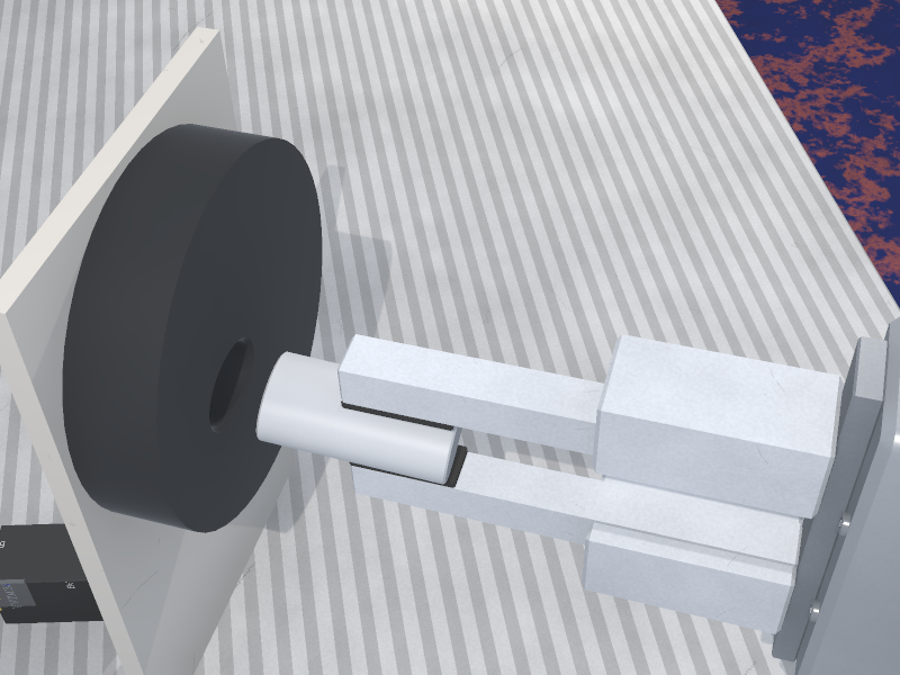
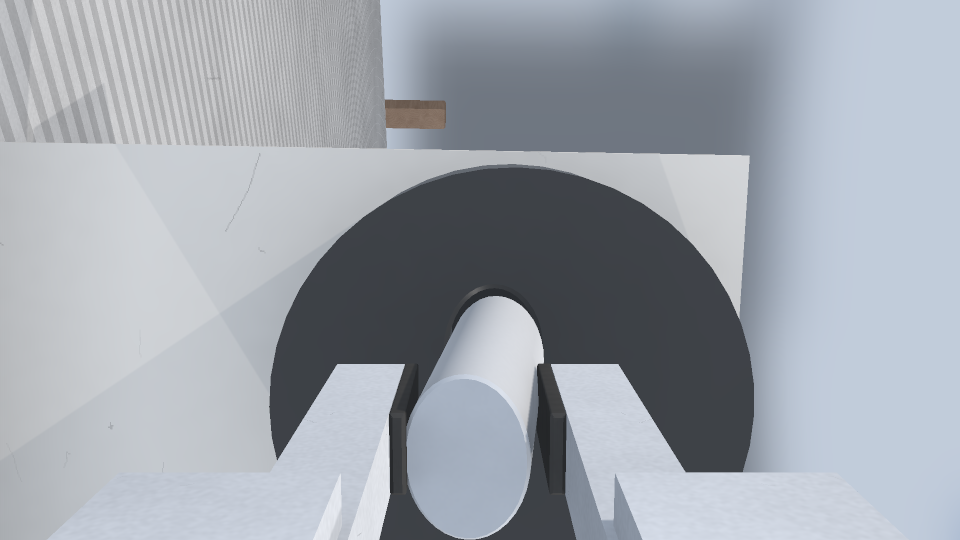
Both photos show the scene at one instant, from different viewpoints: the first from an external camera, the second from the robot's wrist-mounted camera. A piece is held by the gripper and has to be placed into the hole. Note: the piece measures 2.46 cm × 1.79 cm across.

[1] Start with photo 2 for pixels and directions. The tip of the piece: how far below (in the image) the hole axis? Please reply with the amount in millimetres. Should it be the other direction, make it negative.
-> -1
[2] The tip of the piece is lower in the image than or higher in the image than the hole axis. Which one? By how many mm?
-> 1 mm higher
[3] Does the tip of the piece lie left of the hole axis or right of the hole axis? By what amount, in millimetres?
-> 0 mm
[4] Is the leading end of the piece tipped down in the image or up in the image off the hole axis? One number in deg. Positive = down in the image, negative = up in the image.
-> -3
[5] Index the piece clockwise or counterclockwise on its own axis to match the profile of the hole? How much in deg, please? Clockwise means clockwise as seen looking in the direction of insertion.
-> 1 degree clockwise
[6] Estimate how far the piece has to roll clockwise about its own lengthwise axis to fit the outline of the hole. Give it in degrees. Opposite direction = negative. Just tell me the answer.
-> 1
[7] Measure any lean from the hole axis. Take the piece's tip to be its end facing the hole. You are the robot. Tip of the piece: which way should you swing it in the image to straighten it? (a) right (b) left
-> b
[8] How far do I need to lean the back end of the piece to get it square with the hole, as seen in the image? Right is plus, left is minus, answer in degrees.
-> 7°
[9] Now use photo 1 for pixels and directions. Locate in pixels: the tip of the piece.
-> (272, 395)
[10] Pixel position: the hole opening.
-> (232, 384)
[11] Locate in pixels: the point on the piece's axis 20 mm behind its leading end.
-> (351, 413)
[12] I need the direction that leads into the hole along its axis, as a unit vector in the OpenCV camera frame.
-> [-0.96, -0.19, 0.21]
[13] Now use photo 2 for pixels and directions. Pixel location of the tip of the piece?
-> (496, 358)
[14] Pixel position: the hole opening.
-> (493, 349)
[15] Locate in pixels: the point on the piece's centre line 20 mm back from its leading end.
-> (485, 394)
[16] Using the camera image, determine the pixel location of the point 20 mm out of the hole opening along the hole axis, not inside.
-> (495, 376)
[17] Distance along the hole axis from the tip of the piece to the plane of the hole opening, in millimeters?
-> 11 mm
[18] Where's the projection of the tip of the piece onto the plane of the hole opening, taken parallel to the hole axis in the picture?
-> (495, 344)
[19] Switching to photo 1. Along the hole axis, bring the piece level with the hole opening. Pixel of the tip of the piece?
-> (230, 386)
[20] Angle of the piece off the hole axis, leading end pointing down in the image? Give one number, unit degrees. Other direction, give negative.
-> -1
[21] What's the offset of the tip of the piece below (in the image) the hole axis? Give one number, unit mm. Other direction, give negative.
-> 0
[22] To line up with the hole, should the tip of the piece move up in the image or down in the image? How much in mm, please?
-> 0 mm
